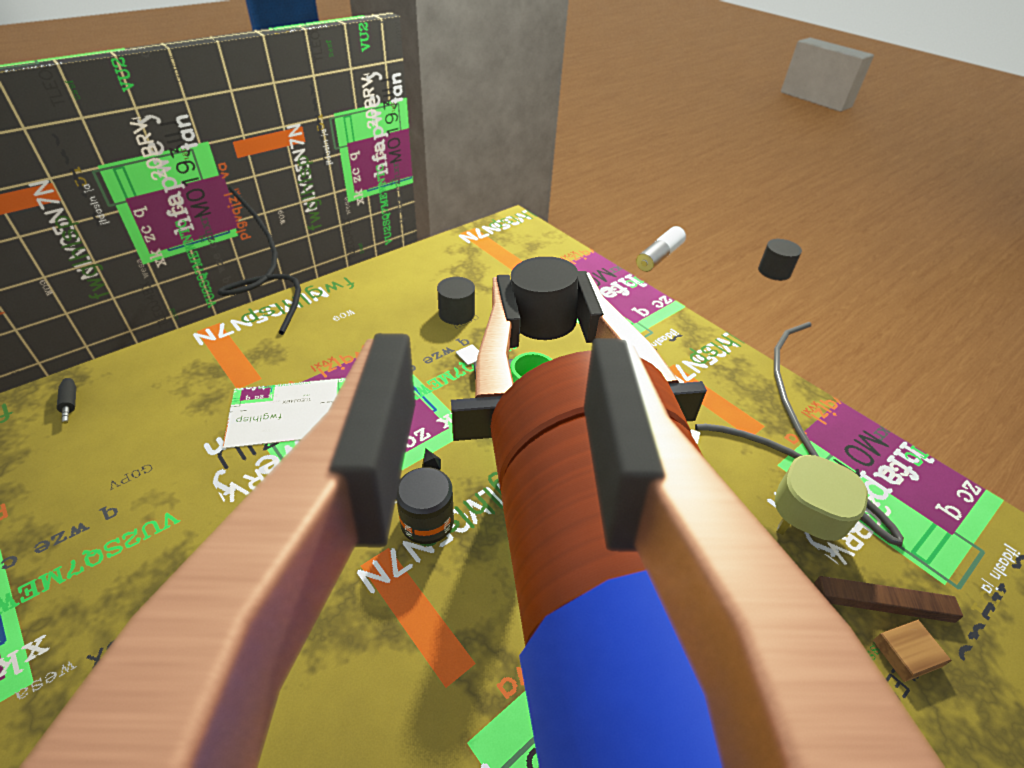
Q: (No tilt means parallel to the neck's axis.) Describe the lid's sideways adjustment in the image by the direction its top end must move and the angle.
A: Right, 6°

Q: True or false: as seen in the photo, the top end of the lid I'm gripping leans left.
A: True

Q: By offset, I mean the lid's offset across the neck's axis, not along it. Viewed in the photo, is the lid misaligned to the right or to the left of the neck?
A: Right

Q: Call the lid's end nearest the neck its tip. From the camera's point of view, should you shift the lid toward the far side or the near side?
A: The near side

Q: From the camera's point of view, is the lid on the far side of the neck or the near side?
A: The far side

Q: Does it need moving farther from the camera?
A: No.
